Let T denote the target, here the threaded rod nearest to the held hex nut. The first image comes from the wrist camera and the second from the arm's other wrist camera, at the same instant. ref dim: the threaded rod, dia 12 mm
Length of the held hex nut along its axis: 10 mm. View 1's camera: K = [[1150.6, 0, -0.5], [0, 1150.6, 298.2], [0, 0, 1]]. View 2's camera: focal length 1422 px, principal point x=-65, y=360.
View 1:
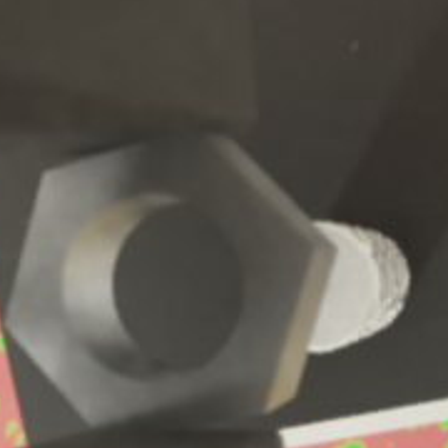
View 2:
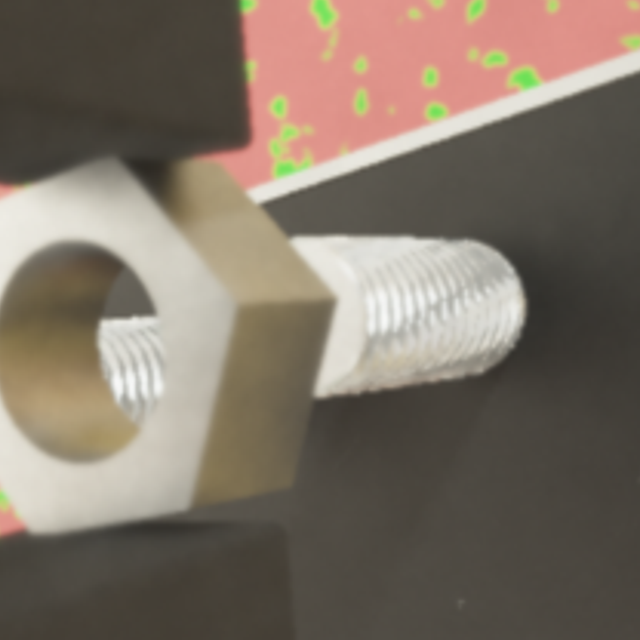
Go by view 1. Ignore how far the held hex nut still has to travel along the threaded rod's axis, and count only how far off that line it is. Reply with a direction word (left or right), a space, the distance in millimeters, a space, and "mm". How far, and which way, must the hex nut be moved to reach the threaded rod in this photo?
right 5.2 mm
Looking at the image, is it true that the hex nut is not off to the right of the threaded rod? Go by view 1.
Yes
